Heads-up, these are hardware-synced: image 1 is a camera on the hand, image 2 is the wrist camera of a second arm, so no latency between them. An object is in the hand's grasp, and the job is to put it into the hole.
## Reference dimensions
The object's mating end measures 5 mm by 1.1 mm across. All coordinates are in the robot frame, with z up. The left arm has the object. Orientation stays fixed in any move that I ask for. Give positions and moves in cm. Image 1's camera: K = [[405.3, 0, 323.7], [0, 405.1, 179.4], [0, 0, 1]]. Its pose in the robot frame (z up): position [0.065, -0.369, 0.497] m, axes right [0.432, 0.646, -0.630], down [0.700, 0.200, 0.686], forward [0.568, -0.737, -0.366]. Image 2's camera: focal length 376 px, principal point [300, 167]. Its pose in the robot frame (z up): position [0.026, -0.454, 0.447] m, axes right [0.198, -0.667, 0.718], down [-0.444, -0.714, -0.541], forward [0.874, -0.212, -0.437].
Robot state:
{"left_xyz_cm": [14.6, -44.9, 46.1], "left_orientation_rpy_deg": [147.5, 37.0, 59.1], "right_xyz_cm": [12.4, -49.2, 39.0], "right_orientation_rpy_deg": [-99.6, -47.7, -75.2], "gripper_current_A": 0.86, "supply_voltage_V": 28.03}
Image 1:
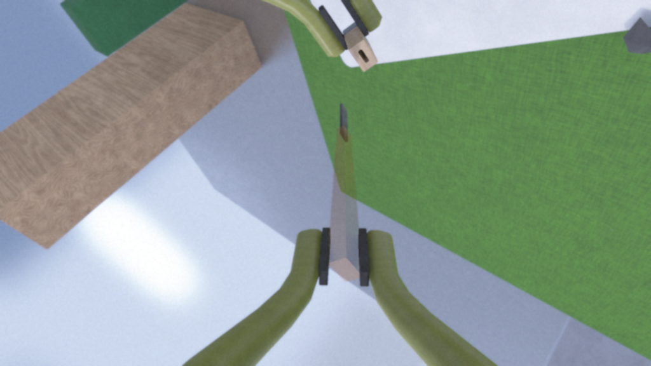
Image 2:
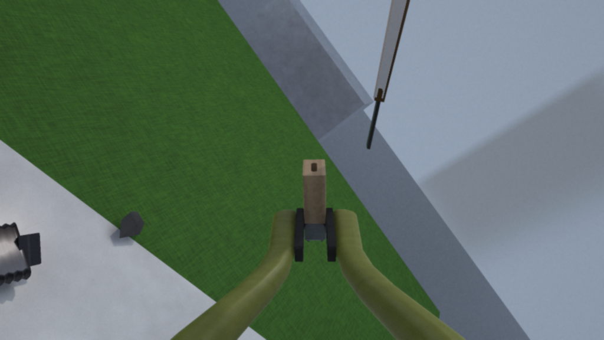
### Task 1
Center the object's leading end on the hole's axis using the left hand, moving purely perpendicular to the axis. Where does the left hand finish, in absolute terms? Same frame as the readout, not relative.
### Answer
[13.1, -43.9, 45.0]
